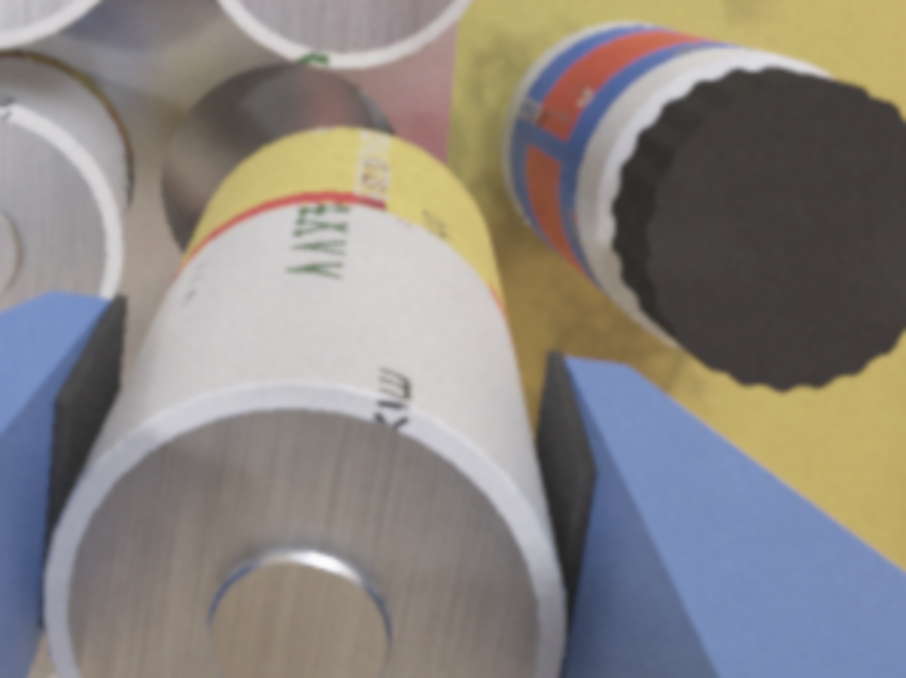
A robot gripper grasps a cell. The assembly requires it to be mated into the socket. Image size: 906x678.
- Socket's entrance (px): [284, 185]
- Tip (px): [342, 272]
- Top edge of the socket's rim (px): [284, 63]
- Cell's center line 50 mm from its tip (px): [311, 528]
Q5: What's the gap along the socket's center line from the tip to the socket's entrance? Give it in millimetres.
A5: Hard to tell when looking along the axis: probably 27 to 46 mm. A side view would help.
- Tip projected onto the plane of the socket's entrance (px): [301, 192]
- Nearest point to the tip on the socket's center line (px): [321, 263]
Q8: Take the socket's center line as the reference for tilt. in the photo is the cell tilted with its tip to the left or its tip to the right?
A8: right
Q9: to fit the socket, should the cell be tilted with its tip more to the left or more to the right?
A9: left
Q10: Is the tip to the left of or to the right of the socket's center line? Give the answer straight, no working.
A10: Right
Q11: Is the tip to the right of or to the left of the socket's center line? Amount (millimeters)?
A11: Right, 2 mm
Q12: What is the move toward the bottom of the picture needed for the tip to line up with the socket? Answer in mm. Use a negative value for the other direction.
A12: -1
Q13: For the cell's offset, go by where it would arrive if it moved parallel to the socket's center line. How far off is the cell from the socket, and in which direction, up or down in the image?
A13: 1 mm down
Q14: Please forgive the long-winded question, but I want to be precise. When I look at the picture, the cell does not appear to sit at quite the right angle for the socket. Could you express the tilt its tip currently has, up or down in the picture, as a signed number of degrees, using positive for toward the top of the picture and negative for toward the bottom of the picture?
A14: +4°
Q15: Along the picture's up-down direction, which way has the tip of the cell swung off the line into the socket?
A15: Upward
